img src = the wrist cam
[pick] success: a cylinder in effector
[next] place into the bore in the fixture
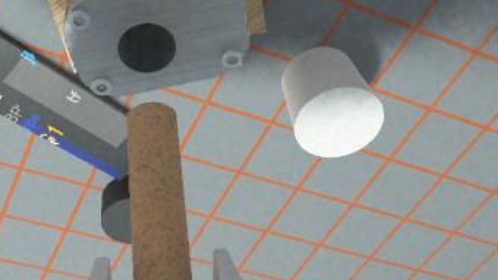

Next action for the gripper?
Tilt the cylinder's tail end 21 degrees to the near side, pivoting on its tip. Shift the cylinder 10 mm to the near side. Then guide it straight in.

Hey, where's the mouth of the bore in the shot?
(147, 48)

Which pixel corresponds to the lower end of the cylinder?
(151, 113)

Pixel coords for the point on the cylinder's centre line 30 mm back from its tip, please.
(159, 231)

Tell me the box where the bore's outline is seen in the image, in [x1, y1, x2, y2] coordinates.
[117, 23, 176, 72]

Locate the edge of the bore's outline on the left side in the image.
(117, 50)

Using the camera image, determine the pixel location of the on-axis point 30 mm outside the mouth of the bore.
(151, 122)

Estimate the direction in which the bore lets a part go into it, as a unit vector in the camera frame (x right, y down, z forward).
[-0.06, -0.56, 0.83]

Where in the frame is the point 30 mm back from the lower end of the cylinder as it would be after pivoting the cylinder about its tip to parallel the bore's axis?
(157, 203)

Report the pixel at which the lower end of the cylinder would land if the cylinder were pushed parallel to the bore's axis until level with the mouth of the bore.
(149, 82)
